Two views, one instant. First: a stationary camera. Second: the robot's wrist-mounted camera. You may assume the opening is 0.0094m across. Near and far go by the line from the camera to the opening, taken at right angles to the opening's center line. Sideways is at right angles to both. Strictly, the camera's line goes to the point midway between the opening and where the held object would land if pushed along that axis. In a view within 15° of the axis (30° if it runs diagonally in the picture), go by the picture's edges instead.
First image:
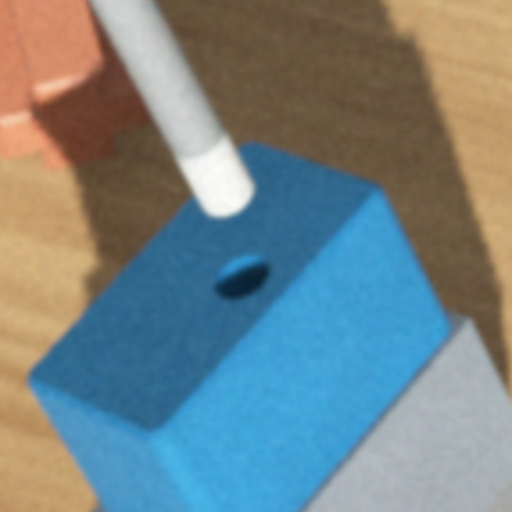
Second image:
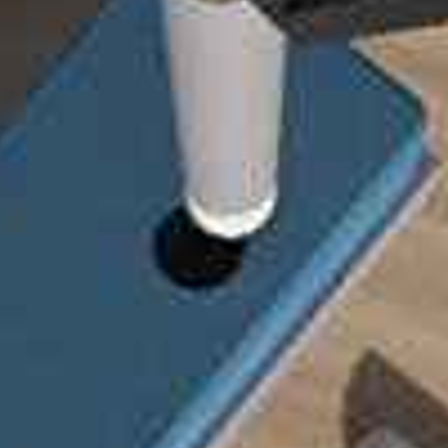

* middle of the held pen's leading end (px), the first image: (230, 199)
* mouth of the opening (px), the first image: (242, 277)
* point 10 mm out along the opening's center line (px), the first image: (217, 232)
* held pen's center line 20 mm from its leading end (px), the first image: (179, 105)
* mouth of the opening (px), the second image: (198, 244)
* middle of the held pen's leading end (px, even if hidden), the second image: (230, 191)
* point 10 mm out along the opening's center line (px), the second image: (197, 231)
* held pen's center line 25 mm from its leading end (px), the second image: (228, 150)
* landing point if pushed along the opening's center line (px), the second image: (230, 210)
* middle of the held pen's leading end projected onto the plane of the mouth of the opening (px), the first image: (262, 257)
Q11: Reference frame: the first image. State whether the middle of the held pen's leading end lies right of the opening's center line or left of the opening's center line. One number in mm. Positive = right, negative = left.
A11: +4.2
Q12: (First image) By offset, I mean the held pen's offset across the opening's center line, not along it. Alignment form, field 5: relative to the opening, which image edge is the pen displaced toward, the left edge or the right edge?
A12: Right edge
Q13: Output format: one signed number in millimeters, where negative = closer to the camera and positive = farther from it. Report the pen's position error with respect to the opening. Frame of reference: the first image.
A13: 1.8
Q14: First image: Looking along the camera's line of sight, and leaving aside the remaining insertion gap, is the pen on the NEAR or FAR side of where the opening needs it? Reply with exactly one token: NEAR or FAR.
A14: FAR
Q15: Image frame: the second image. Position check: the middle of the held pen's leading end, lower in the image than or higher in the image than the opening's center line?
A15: higher
